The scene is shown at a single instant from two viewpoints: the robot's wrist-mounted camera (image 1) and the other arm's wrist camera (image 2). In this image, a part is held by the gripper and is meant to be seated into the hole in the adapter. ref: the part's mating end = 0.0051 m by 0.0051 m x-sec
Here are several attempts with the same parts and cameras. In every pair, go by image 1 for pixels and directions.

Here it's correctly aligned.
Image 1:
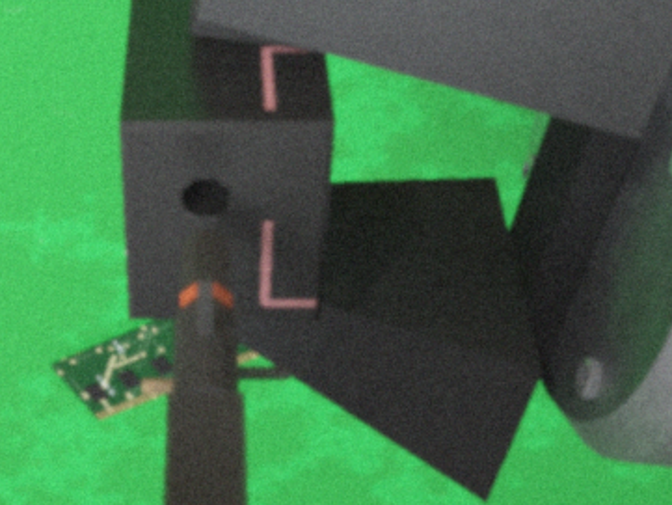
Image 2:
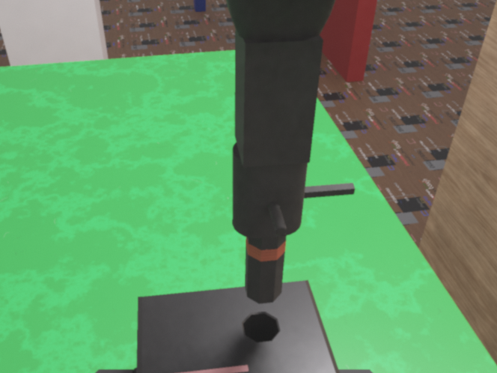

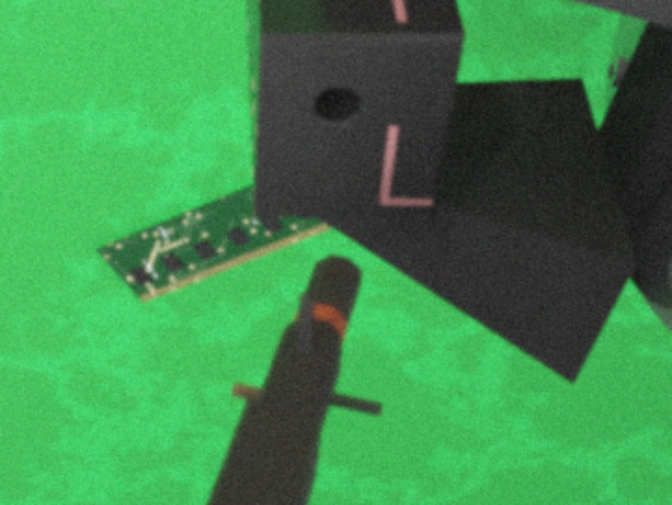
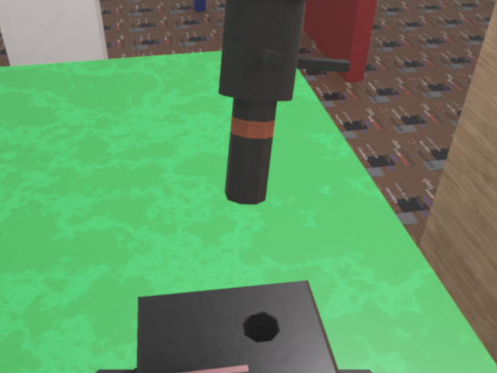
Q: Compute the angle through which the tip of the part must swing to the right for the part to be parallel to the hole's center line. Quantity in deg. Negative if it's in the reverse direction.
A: -15
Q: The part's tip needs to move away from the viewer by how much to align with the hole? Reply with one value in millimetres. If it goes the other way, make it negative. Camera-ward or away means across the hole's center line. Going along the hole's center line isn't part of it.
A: -2.5
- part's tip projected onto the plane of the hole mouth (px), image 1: (323, 123)

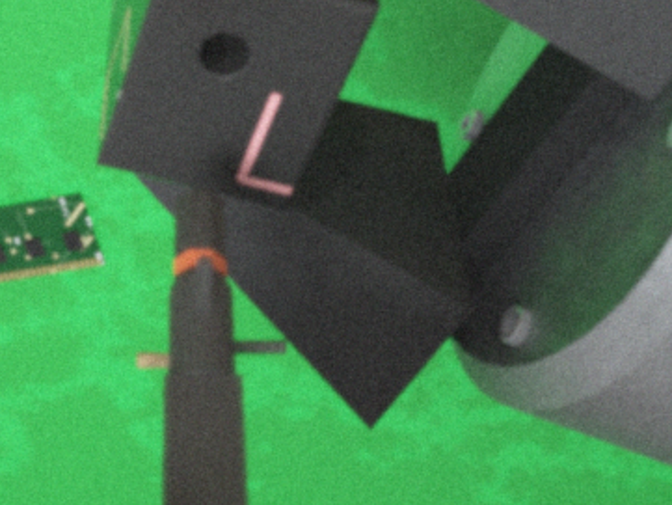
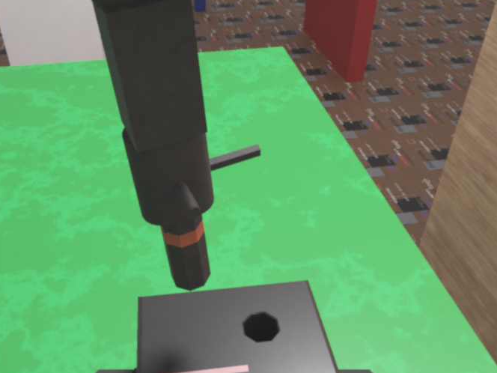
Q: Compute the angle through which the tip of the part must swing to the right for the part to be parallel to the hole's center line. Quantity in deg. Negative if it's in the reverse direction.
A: 1
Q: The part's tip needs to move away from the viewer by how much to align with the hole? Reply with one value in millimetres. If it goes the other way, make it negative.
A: -9.9
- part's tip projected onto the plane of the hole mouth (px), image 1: (199, 130)
